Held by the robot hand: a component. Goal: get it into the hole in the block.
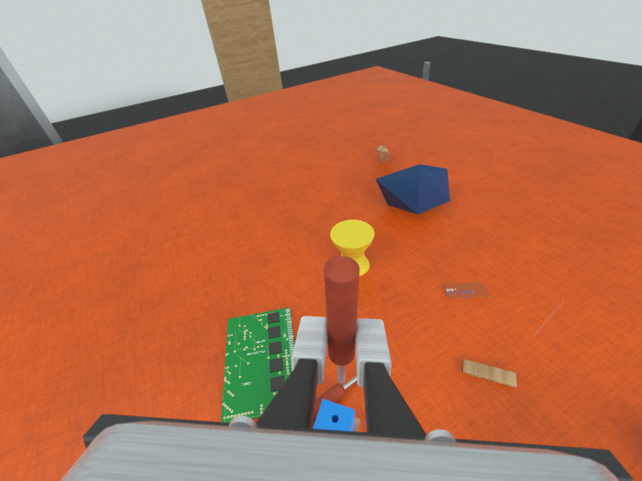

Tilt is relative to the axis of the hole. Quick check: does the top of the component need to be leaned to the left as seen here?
Yes.
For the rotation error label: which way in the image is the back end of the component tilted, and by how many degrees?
Right, 2°
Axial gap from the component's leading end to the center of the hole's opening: 44.0 mm
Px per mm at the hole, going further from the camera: 2.1
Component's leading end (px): [341, 384]
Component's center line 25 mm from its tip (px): [341, 355]
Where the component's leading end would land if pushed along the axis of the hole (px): [344, 421]
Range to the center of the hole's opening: 18.9 cm
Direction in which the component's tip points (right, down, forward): [0.05, 0.75, 0.66]
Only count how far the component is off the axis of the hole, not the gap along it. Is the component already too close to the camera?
Yes
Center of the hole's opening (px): [335, 418]
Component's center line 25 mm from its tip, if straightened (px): [338, 354]
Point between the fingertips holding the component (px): [341, 329]
